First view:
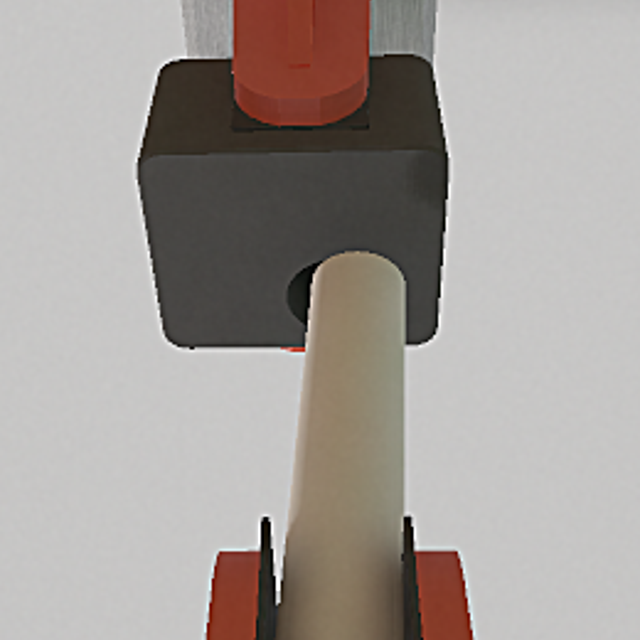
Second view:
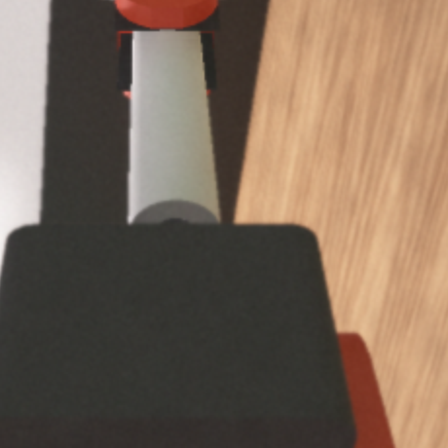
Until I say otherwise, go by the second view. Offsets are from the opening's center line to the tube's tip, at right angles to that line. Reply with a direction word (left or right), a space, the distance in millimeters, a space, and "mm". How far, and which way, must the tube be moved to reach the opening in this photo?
left 10 mm

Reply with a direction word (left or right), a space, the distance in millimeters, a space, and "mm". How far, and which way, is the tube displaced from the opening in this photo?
right 10 mm

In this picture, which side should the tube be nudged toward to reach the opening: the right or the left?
It should be nudged toward the left.

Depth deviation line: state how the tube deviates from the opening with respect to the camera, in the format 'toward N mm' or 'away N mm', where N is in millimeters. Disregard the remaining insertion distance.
toward 3 mm

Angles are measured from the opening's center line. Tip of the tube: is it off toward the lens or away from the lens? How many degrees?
Toward the lens, 4°
